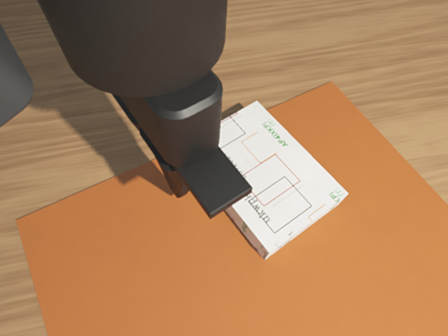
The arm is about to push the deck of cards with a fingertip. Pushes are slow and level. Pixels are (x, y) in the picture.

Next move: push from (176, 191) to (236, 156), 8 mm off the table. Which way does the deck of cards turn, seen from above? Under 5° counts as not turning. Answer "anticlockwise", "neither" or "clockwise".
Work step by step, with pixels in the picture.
In the picture, it goes mostly right.
The center of mass is at (260, 174).
The push's line passes above the center of mass.
Pushing right, above the center of mass, turns it clockwise.
Answer: clockwise
